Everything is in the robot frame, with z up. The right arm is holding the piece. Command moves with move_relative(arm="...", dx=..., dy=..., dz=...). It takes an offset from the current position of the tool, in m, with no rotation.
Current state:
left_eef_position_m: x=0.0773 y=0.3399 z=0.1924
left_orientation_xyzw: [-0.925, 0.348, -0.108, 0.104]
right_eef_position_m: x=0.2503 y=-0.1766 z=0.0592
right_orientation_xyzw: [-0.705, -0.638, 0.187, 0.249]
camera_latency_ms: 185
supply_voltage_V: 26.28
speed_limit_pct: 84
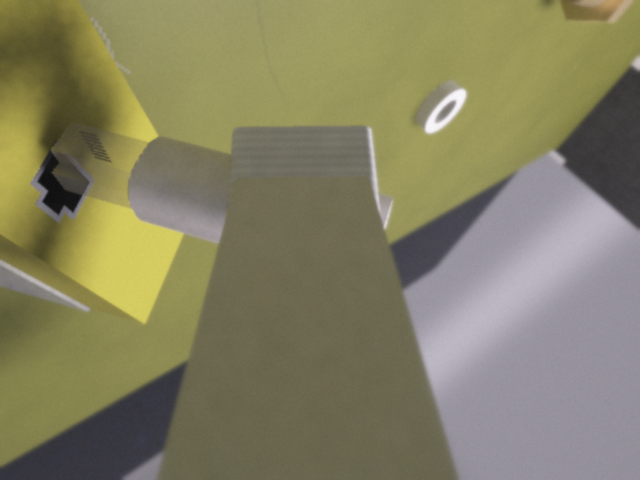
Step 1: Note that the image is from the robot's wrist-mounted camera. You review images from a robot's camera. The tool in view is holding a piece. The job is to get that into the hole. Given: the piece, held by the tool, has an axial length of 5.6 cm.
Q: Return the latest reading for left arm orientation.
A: [-0.925, 0.348, -0.108, 0.104]
